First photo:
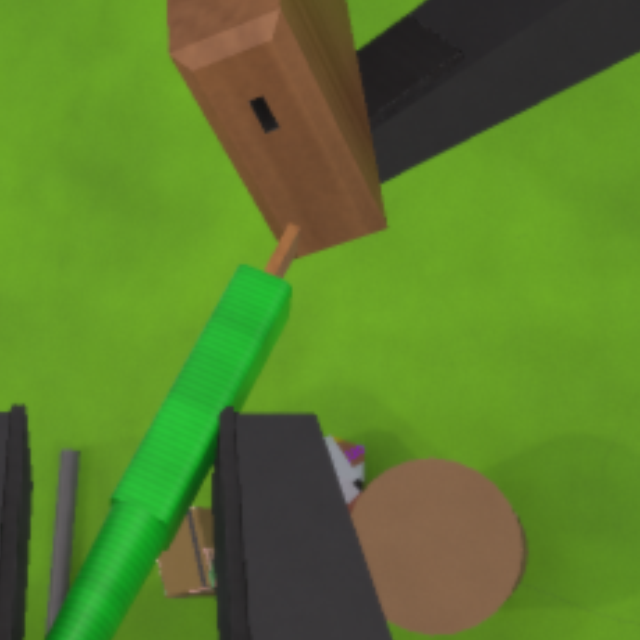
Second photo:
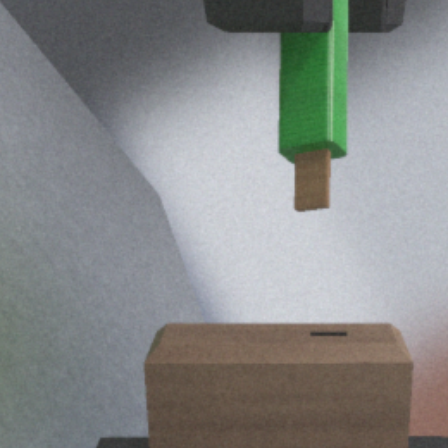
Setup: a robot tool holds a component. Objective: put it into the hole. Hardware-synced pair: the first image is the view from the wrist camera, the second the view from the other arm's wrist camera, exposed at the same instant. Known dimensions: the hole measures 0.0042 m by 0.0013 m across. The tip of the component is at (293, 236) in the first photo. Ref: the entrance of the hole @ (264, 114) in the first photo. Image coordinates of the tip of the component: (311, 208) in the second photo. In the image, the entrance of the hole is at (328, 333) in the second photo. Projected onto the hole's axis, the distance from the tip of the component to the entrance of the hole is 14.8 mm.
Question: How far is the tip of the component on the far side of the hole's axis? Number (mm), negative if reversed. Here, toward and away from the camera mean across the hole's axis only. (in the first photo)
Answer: +1.9
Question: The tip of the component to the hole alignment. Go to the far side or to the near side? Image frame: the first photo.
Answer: Near side
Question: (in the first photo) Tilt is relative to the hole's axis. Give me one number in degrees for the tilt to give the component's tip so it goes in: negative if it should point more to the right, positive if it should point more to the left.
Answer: +29°
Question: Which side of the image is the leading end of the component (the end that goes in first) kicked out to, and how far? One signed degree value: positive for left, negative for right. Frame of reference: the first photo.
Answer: -29°
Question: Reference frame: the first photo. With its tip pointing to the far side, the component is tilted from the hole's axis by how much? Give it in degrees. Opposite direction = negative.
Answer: -8
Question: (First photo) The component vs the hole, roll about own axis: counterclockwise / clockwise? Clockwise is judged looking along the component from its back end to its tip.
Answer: Clockwise
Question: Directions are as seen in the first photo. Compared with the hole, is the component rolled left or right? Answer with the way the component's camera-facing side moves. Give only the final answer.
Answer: Right
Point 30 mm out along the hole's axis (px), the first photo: (289, 356)
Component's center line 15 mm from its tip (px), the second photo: (313, 79)
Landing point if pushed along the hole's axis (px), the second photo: (310, 336)
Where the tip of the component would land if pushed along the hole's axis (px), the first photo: (281, 127)
